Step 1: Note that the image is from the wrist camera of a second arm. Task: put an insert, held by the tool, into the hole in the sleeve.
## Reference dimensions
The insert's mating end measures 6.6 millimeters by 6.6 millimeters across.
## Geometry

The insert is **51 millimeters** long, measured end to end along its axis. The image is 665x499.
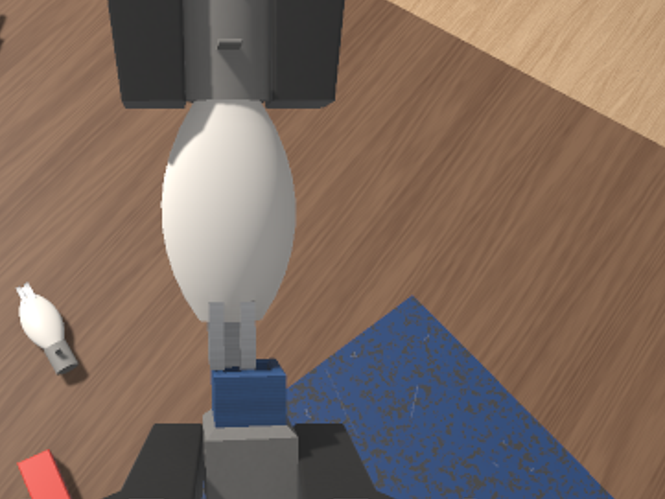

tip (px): (231, 365)
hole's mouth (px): (247, 366)
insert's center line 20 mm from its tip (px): (229, 228)
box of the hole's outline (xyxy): [222, 360, 272, 371]
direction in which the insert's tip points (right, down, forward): [0.01, 0.97, 0.26]
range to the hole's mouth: 11.4 cm

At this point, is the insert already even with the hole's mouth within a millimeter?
yes
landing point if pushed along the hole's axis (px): (231, 366)
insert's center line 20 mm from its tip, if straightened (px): (228, 228)

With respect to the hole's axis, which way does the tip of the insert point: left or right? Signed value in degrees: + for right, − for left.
-0.2

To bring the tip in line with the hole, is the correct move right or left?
right

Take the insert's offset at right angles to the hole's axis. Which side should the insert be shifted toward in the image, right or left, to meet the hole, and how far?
Right, 2 mm

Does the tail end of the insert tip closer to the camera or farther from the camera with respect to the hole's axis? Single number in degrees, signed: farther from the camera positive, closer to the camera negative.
0.0
